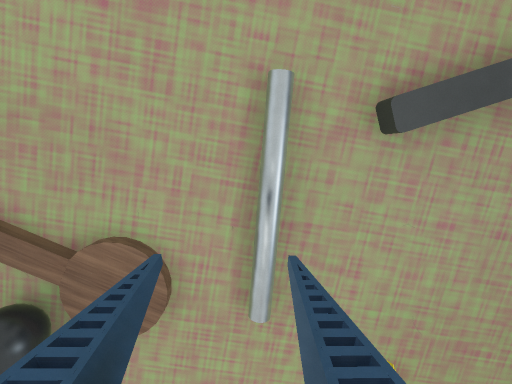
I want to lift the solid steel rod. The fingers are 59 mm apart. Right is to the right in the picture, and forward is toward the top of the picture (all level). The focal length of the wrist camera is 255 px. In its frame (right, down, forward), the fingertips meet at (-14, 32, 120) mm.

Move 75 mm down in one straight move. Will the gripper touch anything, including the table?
No.
